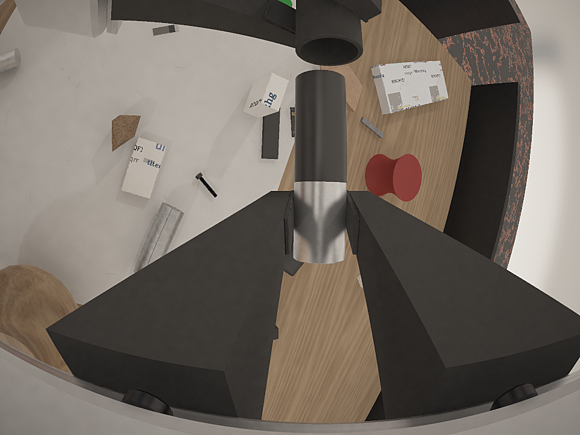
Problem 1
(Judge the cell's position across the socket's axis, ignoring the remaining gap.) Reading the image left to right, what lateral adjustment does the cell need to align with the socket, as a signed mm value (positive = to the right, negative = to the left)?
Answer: +3.4 mm
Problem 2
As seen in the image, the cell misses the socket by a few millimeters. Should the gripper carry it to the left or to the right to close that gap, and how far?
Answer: To the right, 3.4 mm
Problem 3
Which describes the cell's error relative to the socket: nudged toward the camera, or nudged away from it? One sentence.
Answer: It's nudged away from the camera.
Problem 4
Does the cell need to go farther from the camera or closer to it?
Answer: Closer to the camera, by 3.4 mm.
